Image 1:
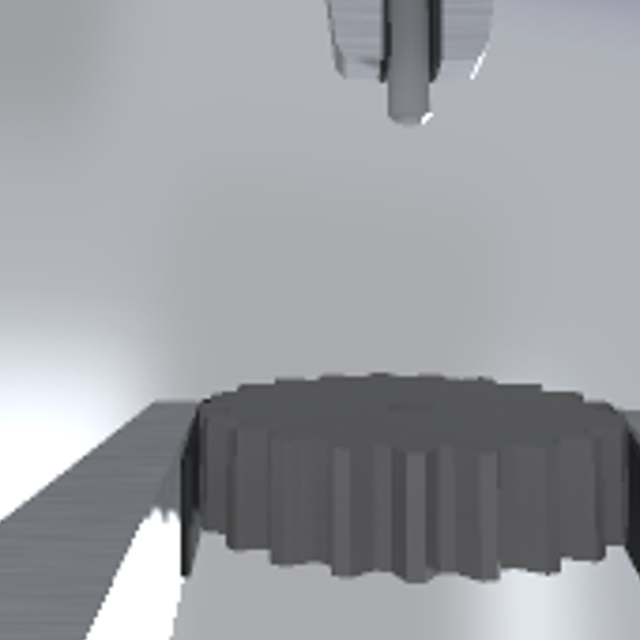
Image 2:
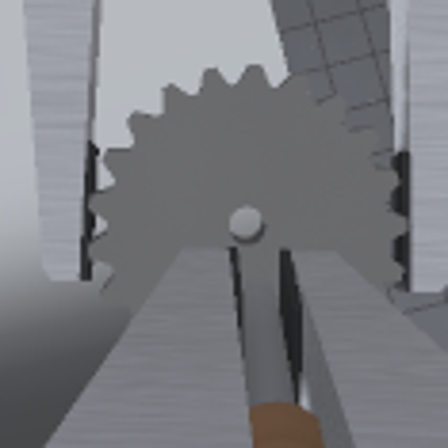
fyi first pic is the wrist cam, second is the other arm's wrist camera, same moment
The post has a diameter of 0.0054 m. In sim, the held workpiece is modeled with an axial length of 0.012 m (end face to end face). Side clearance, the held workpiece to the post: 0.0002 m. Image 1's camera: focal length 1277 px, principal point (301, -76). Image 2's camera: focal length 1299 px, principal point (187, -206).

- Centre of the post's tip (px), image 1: (409, 122)
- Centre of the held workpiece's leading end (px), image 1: (410, 406)
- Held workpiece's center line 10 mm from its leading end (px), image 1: (410, 495)
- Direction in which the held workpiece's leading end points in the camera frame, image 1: [0.01, -0.98, 0.18]
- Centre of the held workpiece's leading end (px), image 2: (247, 226)
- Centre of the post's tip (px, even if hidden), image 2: (255, 292)
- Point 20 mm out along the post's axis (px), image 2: (248, 246)
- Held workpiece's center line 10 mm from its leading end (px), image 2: (244, 220)
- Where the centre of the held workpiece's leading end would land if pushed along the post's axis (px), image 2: (257, 302)
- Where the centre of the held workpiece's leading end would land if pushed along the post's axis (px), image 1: (406, 124)
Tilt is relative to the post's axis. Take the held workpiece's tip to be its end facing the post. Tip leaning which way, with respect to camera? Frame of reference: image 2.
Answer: Toward the camera.
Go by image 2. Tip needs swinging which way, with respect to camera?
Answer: Away from the camera.
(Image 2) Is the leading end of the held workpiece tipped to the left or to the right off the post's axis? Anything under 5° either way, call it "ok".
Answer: ok
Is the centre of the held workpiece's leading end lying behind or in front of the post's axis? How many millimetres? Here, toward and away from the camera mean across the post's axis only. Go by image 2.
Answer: Behind, 1.3 mm
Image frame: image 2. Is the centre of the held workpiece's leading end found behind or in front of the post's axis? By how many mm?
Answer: Behind, 1.3 mm
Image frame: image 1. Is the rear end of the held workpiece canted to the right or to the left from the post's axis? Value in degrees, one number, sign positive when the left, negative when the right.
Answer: 1
